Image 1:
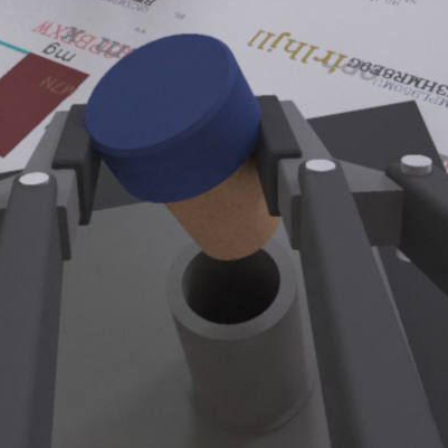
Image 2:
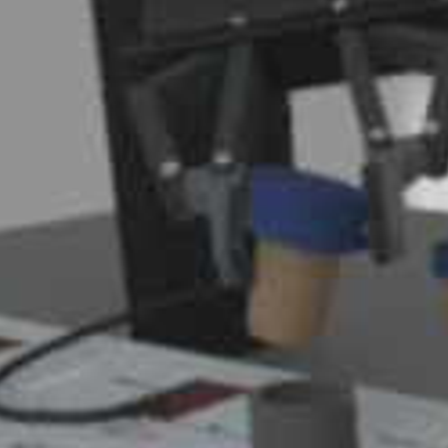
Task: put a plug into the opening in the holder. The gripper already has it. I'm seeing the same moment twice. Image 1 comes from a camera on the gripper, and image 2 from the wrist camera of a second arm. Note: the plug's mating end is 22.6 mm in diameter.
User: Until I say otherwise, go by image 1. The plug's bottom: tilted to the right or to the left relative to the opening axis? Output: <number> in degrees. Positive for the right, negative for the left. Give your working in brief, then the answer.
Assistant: Bottom at [237, 221]
30 mm back along its center line: [182, 133]
If it were straight, that would be at [219, 126]
The difference has a component of 37.7 px to the left
At about 5.11 px/mm, that's 37.7 / 5.11 = 7.4 mm
Its top leans asin(7.4 / 30) = 14° that way, so its bottom points to the right
=> 14

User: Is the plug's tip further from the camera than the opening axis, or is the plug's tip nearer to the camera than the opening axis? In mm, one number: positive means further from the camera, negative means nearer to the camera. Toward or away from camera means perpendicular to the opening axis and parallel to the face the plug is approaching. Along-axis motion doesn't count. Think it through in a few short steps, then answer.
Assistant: Image 1: bottom at [237, 221], opening at [230, 281]
Image 2: bottom at [282, 334], opening at [301, 393]
Let g be the gap along the axis, d the offset away from image 1's camera, and s the offset to the right in image 1
s ≈ 4.0 mm
In image 1 it looks 12.3 mm out along the axis: 0.57 g + 0.82 d - 0.02 s = 12.3
In image 2 it looks 16.6 mm out along the axis: 0.96 g - 0.29 d = 16.6
Solving: g = 18.1 mm, d = 2.5 mm
=> 2.5

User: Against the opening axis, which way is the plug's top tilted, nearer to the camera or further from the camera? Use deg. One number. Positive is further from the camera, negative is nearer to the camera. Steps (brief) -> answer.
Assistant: If it were straight, the plug would be seen about 39° from end-on
It's seen about 42° from end-on
Its top leans 42 - 39 = 3° further from the camera, so its bottom points nearer to the camera
=> 3
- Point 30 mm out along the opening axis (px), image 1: [213, 199]
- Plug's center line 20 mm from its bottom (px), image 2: [296, 264]
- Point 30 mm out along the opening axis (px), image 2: [294, 289]
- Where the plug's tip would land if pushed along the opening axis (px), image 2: [287, 396]
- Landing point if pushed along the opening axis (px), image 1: [245, 268]

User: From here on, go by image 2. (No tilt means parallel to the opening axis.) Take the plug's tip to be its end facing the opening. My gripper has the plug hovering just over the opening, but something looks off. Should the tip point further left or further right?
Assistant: Further right.

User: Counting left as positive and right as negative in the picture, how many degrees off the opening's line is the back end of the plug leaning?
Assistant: -14°
